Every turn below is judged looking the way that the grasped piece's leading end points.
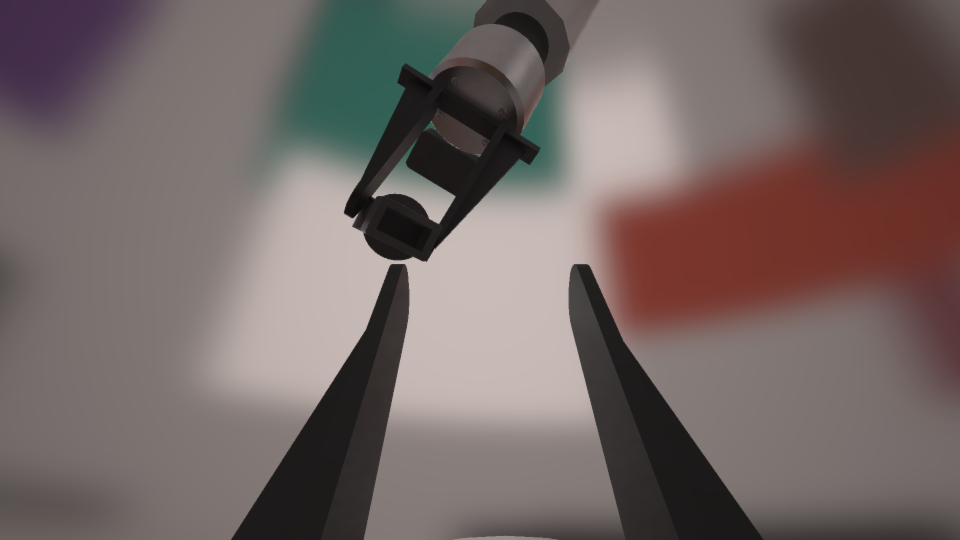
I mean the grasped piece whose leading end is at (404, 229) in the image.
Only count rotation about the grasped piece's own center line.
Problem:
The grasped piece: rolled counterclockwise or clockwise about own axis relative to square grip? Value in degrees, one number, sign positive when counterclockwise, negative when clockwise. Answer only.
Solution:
-4
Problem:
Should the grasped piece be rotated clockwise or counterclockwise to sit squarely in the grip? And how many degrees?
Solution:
counterclockwise, 4°
